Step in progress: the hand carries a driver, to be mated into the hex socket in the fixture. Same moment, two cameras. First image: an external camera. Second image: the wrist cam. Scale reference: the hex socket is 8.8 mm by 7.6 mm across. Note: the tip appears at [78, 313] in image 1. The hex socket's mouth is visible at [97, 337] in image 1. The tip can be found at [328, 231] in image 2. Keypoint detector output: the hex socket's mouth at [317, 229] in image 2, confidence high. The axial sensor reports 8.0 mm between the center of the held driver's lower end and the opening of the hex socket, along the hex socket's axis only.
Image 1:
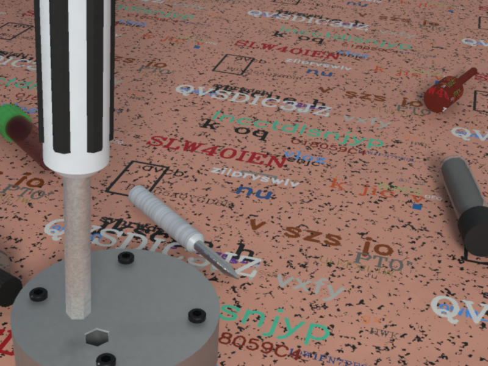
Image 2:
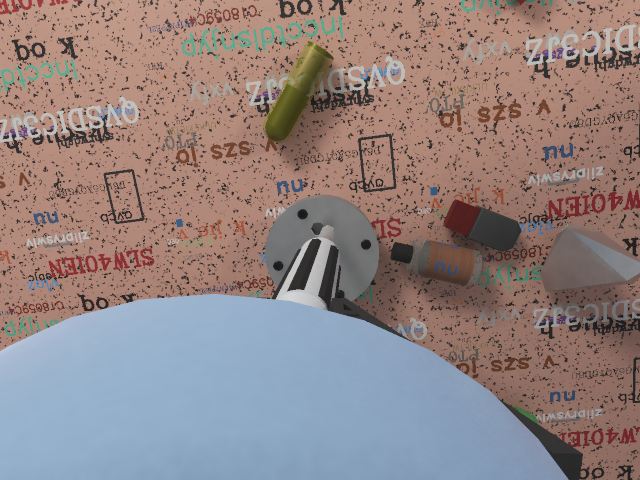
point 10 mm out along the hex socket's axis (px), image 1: [95, 314]
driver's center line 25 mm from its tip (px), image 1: [77, 252]
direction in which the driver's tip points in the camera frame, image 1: [-0.09, 0.87, 0.48]
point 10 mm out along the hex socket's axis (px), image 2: [317, 232]
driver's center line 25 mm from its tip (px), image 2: [325, 240]
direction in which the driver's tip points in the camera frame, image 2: [0.09, -0.23, 0.97]
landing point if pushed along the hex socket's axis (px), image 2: [328, 228]
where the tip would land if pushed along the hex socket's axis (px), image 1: [79, 331]

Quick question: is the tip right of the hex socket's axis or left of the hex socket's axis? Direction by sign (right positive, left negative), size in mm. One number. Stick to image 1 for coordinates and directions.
-5.7

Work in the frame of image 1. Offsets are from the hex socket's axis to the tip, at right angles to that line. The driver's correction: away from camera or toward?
Toward the camera.

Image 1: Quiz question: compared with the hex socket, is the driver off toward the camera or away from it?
Away from it

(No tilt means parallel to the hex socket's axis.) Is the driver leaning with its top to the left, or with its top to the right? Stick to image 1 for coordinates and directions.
Top to the right

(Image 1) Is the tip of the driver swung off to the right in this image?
No.
